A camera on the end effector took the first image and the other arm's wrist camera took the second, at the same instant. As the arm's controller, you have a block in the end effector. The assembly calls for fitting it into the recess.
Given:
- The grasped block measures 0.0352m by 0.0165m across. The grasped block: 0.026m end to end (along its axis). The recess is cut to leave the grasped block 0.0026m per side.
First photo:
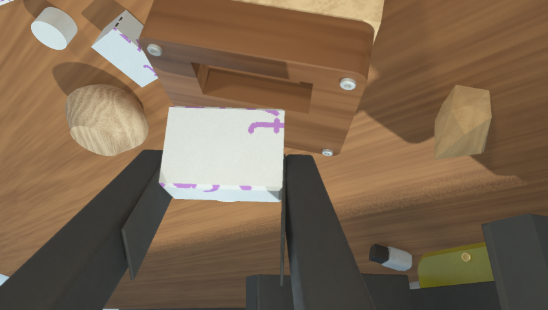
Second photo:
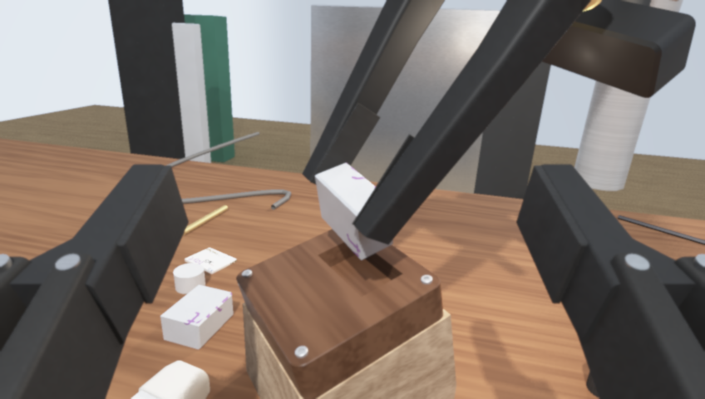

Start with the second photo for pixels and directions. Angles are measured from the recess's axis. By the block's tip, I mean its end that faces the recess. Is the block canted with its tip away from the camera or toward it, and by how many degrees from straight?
Tip away from the camera, 9°
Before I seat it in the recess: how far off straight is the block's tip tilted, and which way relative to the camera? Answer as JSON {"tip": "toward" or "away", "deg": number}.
{"tip": "away", "deg": 9}
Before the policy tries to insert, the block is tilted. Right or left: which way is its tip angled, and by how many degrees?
Left, 4 degrees
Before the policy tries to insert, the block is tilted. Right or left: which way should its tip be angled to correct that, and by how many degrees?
Right, 4 degrees
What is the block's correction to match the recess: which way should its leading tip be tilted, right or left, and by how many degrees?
Right, 4 degrees
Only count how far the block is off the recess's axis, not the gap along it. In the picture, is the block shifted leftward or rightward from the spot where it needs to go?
It's shifted rightward.
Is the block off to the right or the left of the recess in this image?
The right
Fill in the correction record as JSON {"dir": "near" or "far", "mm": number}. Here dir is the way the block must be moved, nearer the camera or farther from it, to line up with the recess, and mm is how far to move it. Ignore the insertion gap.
{"dir": "near", "mm": 5.7}
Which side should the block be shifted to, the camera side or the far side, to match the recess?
The camera side, 5.7 mm.
